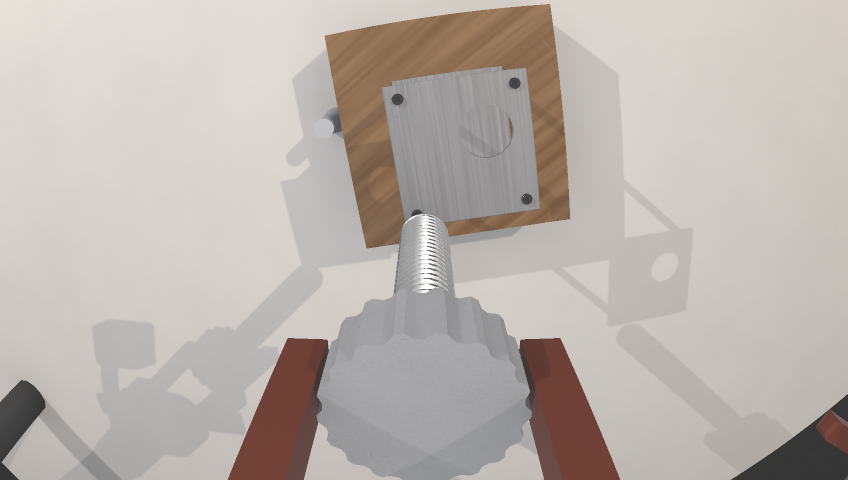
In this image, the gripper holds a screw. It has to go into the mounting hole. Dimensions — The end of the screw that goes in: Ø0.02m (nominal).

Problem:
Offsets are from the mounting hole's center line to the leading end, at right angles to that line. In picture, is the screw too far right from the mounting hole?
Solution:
No
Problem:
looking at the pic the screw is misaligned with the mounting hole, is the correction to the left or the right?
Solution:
to the right
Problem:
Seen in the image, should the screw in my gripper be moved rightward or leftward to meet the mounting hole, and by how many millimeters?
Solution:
Rightward, 34 mm
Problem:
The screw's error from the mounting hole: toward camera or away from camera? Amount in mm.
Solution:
Away from camera, 34 mm.
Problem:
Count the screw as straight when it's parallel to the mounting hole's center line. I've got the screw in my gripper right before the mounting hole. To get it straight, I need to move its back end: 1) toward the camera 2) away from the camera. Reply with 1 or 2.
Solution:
1
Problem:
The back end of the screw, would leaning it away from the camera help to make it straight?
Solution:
No
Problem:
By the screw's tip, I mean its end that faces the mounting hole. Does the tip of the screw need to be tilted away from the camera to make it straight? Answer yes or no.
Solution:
yes
